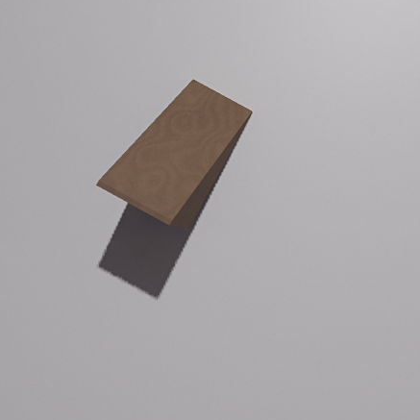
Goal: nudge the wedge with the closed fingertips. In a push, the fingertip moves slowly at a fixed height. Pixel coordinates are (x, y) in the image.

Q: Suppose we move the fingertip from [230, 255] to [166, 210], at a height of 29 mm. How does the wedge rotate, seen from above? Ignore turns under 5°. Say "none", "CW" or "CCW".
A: CW
